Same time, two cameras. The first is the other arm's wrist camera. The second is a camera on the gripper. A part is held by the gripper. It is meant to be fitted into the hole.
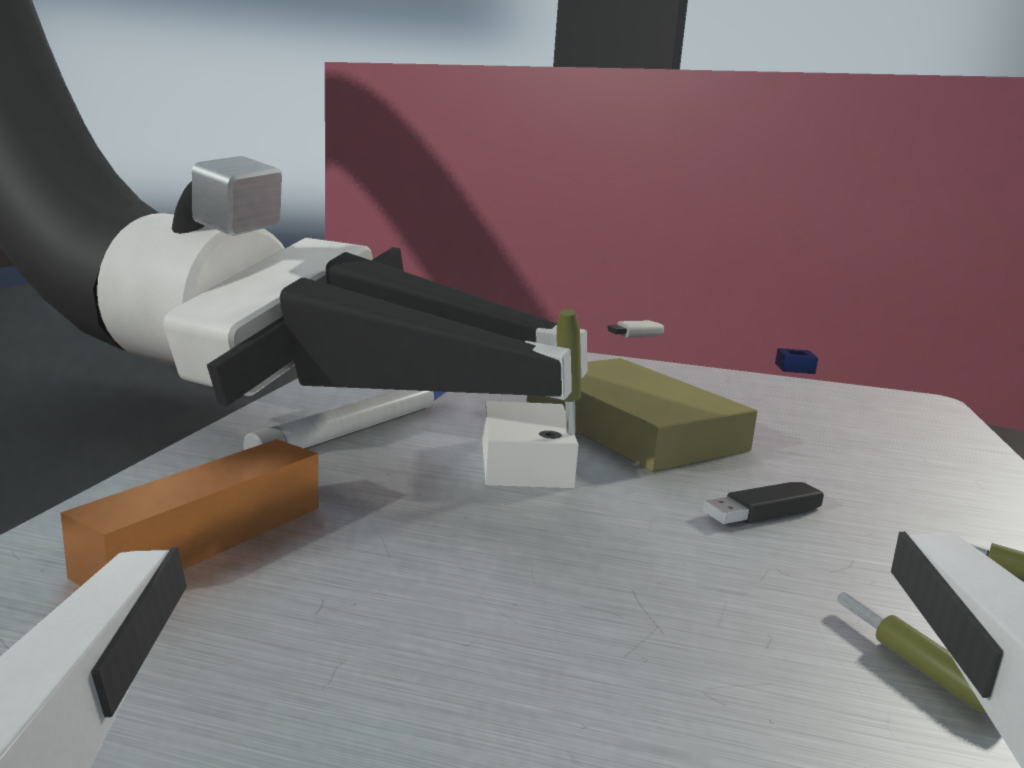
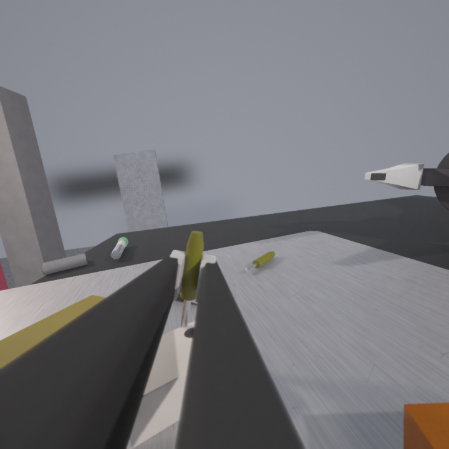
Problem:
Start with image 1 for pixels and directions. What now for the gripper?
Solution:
Swing the part's back end 5.9° to the right and 15.0° further from the camera, pivoting on its tip. Shift the part 8 mm to the left and 3 mm nearer to the camera. Then guide it straight in.
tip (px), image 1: [571, 432]
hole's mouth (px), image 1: [550, 434]
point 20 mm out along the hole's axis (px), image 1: [554, 388]
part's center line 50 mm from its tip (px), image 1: [567, 324]
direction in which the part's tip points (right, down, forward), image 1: [0.06, 0.86, 0.51]
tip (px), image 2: [183, 325]
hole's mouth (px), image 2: [192, 332]
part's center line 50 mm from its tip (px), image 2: [195, 241]
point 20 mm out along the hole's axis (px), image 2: [187, 298]
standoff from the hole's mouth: 1 mm
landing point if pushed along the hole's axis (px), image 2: [184, 326]
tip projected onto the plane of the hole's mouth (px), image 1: [570, 434]

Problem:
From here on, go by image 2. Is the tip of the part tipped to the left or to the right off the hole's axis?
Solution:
left

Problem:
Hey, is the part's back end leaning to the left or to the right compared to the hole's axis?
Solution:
right
